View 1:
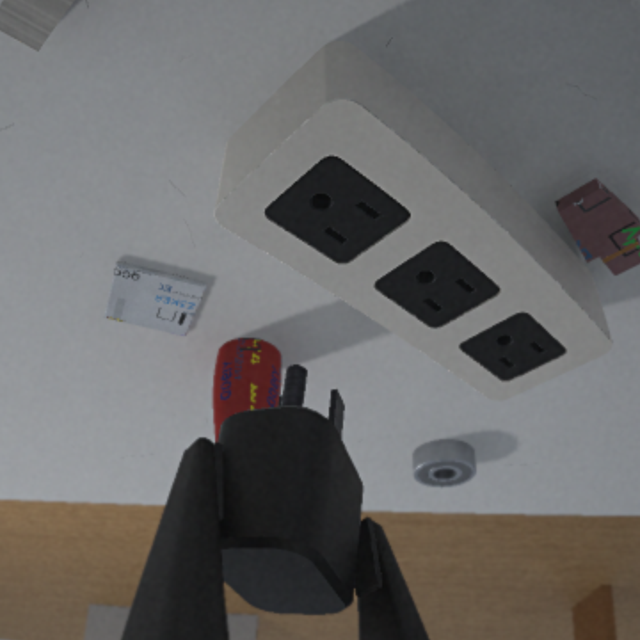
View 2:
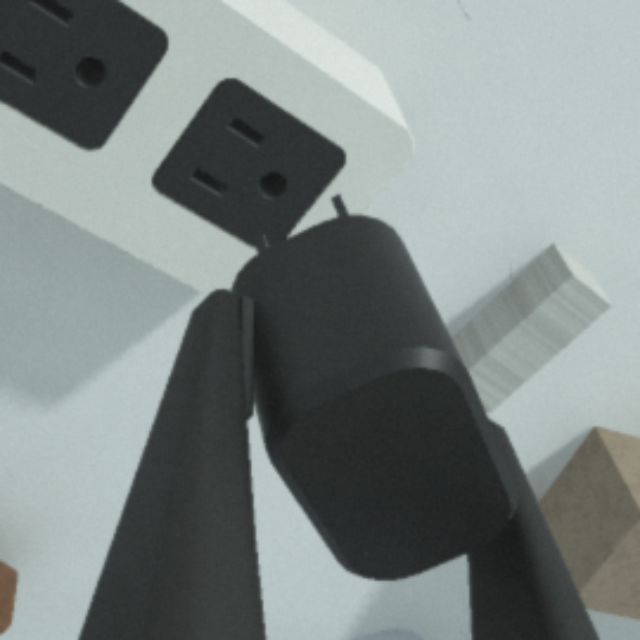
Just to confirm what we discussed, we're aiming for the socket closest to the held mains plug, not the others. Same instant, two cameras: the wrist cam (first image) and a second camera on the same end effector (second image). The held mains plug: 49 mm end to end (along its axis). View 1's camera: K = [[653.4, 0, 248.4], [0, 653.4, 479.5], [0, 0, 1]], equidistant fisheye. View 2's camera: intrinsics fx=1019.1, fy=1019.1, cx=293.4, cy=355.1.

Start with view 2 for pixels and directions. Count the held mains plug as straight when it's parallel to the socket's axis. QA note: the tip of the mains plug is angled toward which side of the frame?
Left
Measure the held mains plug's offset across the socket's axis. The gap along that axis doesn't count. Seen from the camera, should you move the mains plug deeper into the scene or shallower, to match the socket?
Deeper
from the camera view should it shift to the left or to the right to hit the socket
to the left
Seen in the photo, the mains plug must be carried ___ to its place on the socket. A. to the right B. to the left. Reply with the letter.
B
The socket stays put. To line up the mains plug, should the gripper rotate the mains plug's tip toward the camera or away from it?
Rotate the tip 4° away from the camera.
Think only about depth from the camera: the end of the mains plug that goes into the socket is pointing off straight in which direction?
Toward the camera
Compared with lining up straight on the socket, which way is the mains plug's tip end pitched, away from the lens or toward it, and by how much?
Toward the lens, 4°
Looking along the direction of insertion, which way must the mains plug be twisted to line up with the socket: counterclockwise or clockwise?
counterclockwise
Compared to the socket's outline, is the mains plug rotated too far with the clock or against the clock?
with
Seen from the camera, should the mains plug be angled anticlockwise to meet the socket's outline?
Yes
